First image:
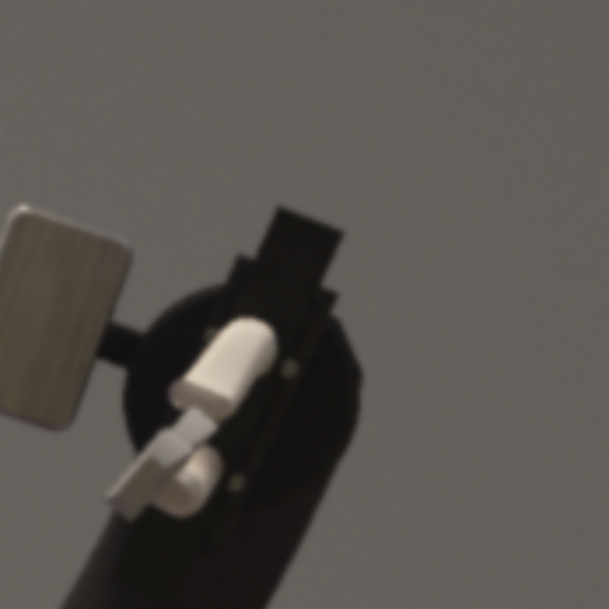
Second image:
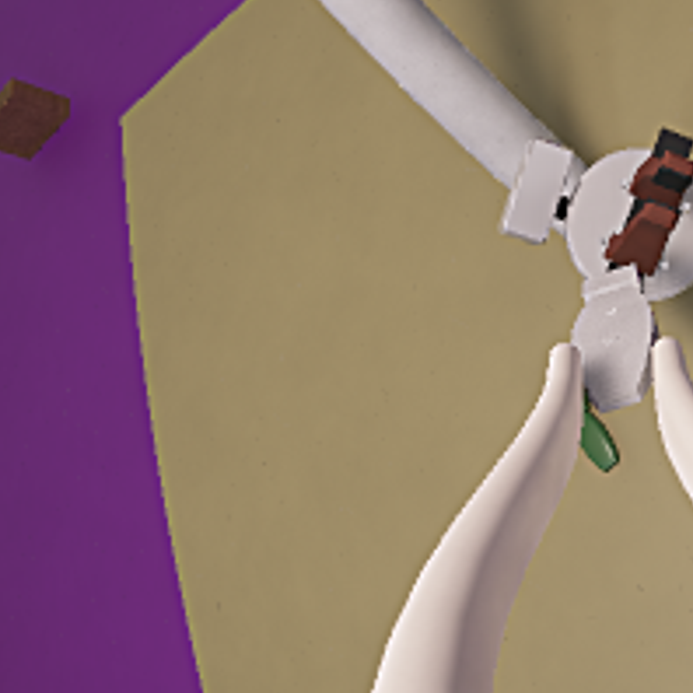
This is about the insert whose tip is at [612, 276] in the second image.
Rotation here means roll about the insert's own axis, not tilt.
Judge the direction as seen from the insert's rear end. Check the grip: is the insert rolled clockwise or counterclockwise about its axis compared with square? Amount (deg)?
Counterclockwise, 16°
